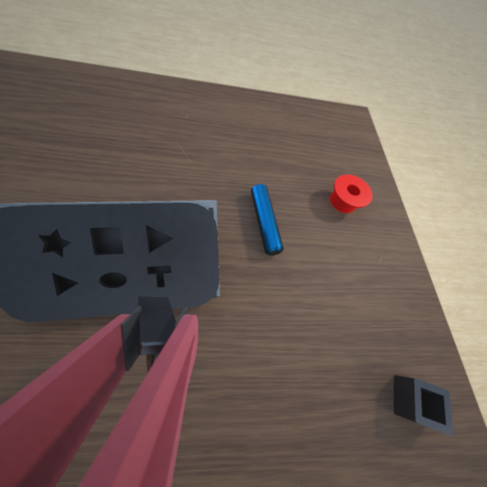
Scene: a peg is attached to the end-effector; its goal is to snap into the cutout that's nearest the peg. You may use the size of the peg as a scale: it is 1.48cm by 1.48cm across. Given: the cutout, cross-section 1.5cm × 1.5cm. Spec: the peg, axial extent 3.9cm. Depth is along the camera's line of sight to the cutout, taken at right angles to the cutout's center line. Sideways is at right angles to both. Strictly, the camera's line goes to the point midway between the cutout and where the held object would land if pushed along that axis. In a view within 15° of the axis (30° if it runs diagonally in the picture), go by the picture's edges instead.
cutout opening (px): [159, 276]
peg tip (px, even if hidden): [150, 309]
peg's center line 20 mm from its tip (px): [154, 331]
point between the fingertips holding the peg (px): [164, 327]
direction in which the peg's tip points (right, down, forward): [-0.45, -0.22, 0.87]
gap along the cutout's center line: 0.032 m
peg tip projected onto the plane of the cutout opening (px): [161, 285]

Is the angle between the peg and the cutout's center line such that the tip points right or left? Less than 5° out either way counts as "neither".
left

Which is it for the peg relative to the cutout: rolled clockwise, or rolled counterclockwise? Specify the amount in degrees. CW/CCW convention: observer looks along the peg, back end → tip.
16° clockwise

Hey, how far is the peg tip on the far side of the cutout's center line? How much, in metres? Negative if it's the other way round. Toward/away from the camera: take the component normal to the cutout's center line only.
+0.005
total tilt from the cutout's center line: 16°
